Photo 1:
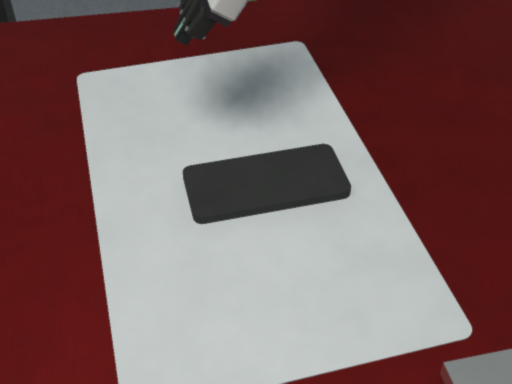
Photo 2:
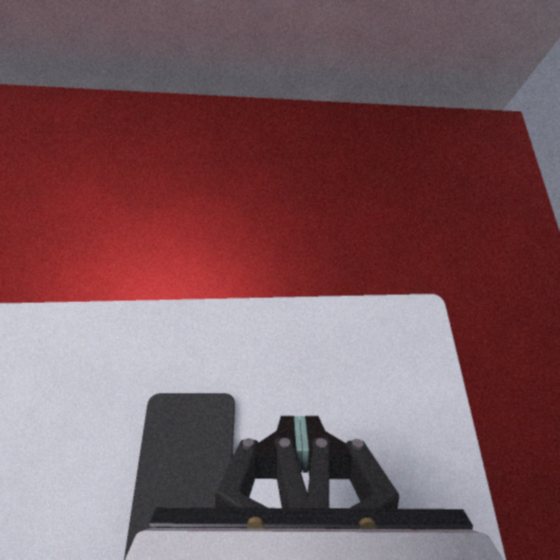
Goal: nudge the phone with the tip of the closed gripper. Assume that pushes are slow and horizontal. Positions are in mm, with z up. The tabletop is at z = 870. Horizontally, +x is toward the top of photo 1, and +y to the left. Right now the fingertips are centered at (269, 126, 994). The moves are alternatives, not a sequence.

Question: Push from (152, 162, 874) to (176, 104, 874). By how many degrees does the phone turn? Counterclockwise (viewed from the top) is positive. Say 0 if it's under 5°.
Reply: 0

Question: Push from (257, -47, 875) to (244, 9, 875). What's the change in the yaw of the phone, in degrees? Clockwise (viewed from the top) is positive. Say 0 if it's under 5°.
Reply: -7

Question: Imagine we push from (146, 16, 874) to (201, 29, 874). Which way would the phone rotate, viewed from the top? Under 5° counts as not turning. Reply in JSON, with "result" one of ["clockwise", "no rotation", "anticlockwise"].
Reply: {"result": "anticlockwise"}
